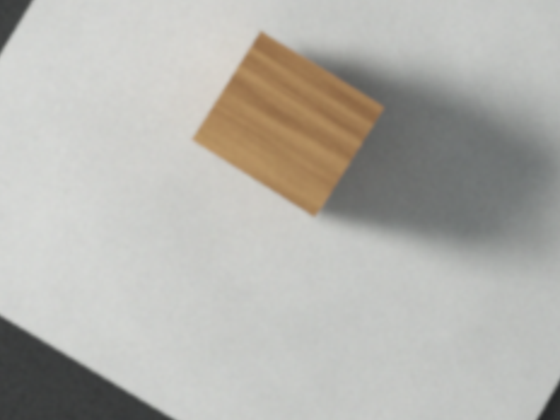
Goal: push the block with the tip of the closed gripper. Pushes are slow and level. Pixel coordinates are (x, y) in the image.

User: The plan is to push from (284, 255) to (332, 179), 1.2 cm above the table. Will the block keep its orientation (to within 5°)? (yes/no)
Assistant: no
